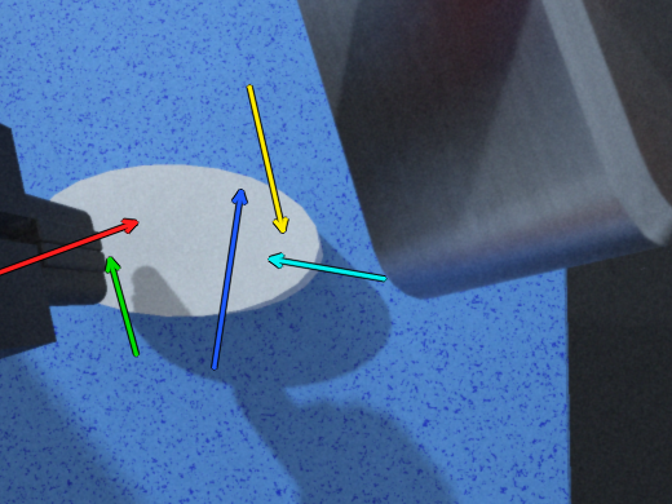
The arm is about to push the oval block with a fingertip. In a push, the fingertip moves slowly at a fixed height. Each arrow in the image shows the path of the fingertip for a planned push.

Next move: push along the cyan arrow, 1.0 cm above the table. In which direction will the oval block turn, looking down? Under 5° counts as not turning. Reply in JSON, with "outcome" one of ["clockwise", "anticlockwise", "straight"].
{"outcome": "straight"}
